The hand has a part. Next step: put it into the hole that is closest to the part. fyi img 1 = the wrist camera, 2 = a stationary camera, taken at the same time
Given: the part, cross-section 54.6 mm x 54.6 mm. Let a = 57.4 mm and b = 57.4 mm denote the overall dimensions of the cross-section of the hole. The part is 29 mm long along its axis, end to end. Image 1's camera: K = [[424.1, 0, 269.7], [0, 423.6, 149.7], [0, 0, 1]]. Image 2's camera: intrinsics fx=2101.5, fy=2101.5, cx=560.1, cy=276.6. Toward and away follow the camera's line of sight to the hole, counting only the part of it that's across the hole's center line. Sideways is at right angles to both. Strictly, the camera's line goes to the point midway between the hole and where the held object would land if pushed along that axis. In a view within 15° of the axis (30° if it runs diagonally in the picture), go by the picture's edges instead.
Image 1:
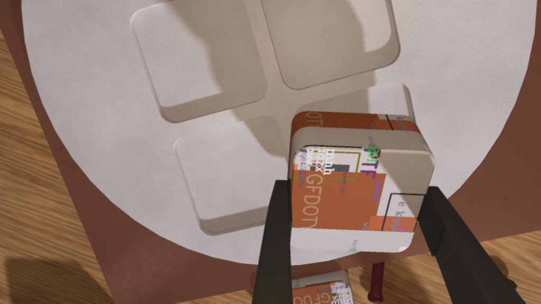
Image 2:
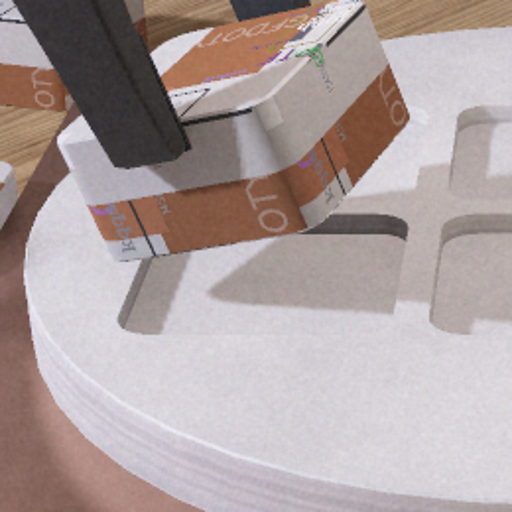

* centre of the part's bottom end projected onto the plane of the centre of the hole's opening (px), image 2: [269, 253]
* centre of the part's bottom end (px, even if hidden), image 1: [346, 163]
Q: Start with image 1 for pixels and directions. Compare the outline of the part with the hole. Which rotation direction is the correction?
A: Counterclockwise
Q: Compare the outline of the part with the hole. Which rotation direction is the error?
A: Clockwise
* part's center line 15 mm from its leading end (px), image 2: [237, 126]
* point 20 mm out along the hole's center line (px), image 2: [262, 187]
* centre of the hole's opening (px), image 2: [268, 271]
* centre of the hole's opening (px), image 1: [360, 148]
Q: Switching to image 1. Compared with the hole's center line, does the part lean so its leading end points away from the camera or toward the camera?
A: toward
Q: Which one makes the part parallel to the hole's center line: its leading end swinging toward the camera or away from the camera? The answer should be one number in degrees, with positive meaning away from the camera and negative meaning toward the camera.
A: 18
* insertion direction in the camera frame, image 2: [0.01, 0.89, 0.46]
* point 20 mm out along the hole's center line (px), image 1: [365, 160]
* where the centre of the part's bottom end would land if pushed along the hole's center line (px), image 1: [343, 154]
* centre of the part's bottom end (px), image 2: [264, 187]
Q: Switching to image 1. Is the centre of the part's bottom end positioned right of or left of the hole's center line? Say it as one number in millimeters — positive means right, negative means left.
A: -9
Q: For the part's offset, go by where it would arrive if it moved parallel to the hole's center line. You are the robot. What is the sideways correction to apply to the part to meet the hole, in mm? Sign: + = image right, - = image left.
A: +9 mm
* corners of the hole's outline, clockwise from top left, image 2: [160, 214], [411, 213], [389, 334], [110, 334]
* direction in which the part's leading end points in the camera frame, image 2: [0.32, 0.85, 0.41]
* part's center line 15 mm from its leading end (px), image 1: [351, 183]
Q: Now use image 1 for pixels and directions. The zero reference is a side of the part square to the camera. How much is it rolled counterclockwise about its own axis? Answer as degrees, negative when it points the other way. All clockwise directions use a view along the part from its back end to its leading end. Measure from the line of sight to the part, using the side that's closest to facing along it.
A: -19
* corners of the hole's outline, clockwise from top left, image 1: [289, 108], [407, 77], [429, 187], [318, 212]
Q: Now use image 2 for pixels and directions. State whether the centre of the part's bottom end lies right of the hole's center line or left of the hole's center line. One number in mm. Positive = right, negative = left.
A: 1
